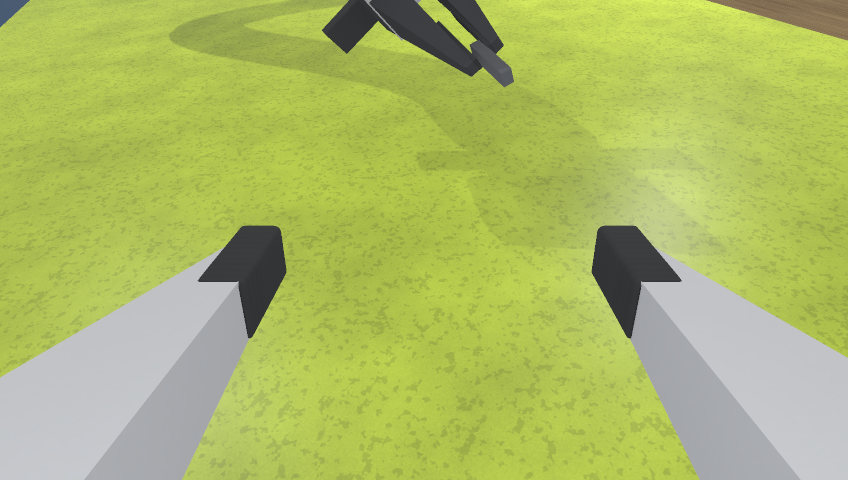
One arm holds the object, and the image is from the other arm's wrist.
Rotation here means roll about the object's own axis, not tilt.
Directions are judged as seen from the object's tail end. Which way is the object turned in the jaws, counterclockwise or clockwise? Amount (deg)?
19° counterclockwise

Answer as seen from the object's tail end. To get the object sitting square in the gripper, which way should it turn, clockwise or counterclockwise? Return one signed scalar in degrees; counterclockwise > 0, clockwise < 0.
-19

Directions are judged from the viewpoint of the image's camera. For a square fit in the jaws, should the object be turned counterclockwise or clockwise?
counterclockwise

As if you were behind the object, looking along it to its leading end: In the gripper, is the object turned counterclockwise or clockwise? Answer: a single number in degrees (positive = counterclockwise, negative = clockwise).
+19
